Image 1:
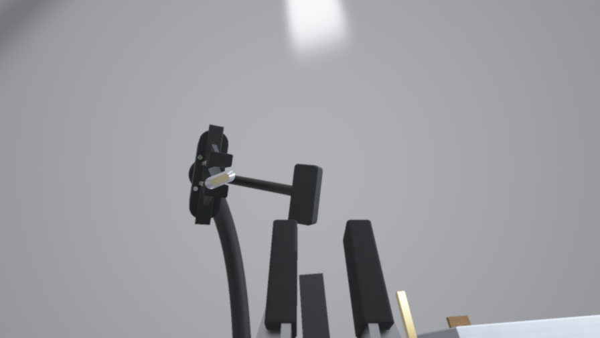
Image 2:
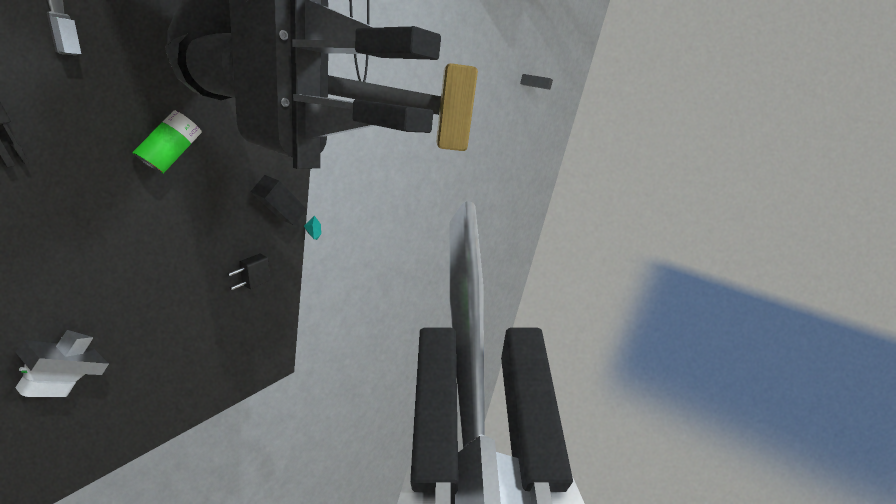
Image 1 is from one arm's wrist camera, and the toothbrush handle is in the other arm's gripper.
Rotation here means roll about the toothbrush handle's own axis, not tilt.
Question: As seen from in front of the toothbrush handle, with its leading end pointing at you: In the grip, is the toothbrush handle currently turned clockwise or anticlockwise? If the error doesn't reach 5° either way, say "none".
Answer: anticlockwise
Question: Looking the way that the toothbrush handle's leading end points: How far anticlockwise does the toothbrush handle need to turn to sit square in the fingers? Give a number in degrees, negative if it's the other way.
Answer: 30
